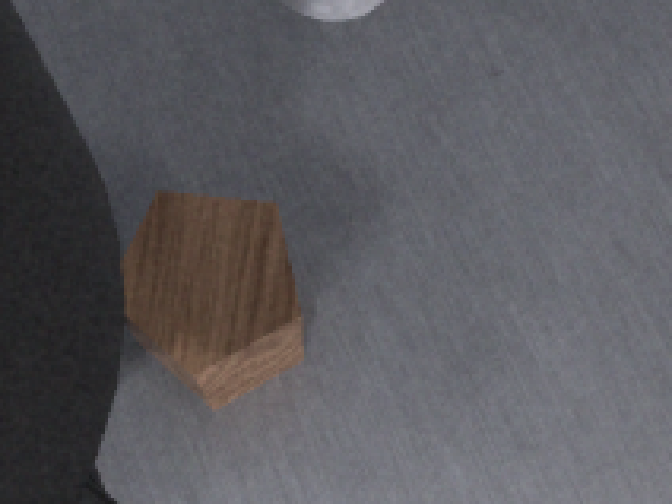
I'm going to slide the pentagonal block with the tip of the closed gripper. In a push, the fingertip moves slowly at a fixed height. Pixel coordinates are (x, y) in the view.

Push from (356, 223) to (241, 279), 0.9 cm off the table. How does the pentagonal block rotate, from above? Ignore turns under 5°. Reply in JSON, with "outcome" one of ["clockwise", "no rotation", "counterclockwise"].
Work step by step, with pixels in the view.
In the view, it goes mostly left.
The center of mass is at (216, 302). Projected to the push's height, it's at (221, 314).
The push's line passes above the center of mass.
Pushing left, above the center of mass, turns it counterclockwise.
Answer: {"outcome": "counterclockwise"}
